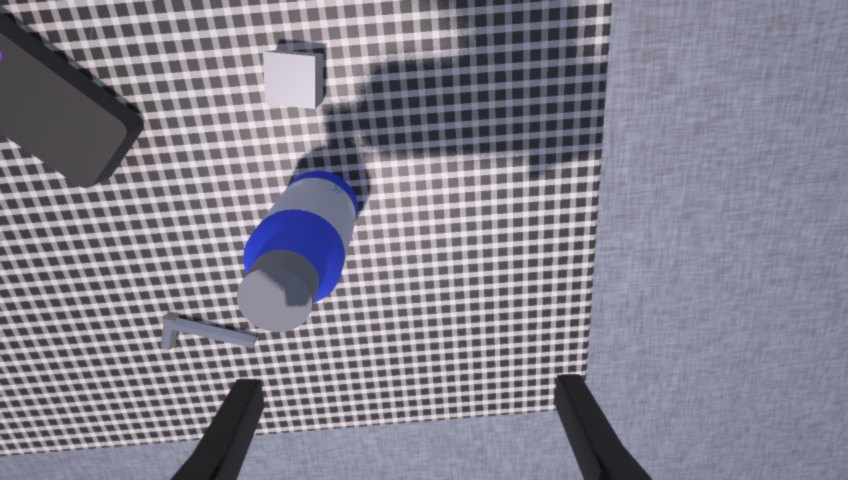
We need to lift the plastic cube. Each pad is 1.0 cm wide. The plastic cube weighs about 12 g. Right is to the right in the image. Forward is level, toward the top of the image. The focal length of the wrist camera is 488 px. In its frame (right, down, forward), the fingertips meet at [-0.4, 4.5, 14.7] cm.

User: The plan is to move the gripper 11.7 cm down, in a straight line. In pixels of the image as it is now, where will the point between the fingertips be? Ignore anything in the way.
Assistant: [409, 238]

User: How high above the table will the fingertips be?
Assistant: 3.4 cm

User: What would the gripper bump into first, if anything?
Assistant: The bottle

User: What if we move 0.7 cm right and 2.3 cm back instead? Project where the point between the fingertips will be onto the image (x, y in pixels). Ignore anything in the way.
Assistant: [433, 446]

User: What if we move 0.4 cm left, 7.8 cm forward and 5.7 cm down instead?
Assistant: [396, 97]
